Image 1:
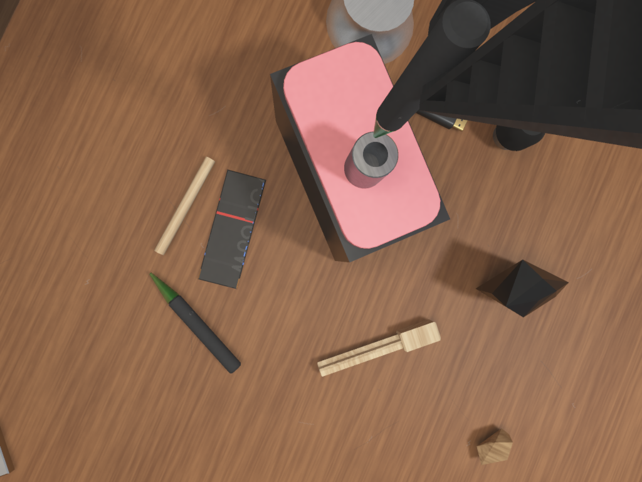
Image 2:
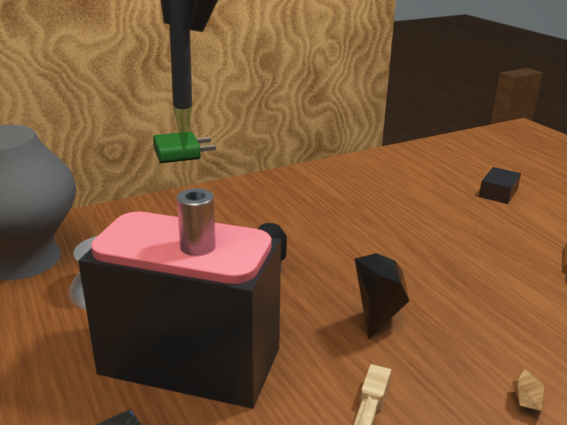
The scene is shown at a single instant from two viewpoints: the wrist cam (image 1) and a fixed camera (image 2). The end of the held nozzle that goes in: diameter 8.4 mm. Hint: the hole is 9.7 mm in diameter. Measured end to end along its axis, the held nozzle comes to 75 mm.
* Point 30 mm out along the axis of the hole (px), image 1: (392,134)
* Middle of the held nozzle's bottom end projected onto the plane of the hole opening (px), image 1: (363,152)
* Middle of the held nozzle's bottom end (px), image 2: (184,149)
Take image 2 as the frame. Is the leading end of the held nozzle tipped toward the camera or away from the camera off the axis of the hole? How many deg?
Toward, 2°
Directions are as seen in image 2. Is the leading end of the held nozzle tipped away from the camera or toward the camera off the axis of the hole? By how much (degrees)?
Toward, 2°
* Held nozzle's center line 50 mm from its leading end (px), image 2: (180,38)
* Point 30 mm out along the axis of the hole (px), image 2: (191,137)
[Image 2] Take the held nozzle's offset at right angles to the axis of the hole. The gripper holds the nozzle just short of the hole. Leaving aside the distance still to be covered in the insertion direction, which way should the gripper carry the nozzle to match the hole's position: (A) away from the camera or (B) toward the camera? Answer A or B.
A
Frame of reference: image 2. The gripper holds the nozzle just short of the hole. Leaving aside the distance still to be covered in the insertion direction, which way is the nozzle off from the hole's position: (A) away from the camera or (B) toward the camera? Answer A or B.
B
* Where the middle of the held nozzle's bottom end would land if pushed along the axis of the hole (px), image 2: (187,198)
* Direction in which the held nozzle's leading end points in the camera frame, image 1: [-0.10, 0.04, 0.99]
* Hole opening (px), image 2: (195,195)
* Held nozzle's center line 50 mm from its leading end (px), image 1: (423,76)
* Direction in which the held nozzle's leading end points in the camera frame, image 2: [-0.03, 0.90, 0.44]
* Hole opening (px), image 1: (375,154)
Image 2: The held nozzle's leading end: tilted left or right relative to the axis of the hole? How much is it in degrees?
Left, 1°
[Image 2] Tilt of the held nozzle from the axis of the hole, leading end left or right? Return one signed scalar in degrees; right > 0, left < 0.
-1
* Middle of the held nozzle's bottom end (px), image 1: (375,135)
